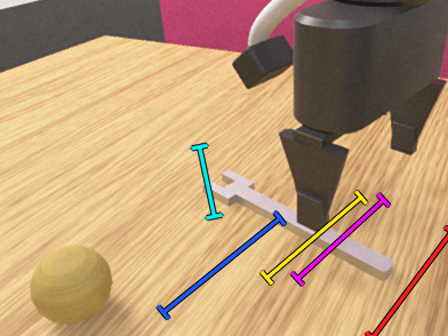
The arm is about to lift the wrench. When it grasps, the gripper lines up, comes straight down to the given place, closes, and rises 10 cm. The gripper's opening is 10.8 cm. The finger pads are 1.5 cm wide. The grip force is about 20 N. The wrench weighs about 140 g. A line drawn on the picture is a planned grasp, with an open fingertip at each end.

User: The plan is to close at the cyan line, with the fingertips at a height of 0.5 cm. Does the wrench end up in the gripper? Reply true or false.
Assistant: false
